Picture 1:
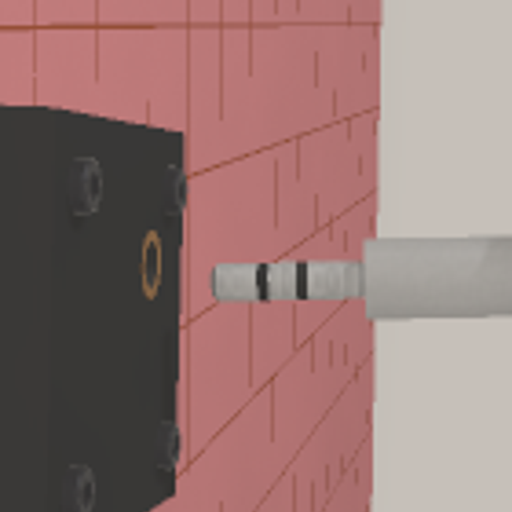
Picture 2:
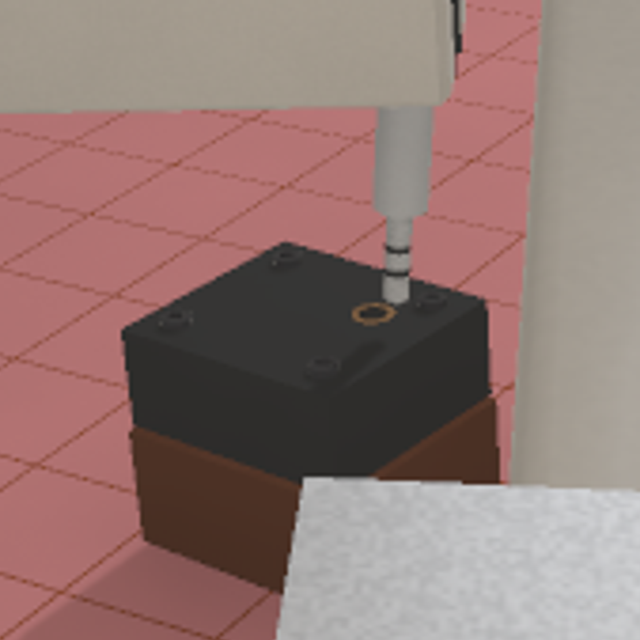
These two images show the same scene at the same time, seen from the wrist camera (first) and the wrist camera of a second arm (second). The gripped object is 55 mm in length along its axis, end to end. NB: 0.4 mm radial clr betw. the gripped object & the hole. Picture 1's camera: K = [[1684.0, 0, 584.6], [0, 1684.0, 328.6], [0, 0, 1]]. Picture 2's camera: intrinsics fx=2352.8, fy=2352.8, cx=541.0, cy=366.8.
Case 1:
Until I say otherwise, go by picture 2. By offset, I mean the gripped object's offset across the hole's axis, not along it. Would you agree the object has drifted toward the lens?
Yes

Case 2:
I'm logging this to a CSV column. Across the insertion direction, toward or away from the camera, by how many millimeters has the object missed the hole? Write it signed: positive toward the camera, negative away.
4.9

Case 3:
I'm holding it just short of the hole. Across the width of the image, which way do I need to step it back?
To the left.

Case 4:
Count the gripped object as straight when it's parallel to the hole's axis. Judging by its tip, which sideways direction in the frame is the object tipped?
Left

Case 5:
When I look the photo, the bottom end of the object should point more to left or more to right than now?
right

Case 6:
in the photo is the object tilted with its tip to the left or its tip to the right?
left
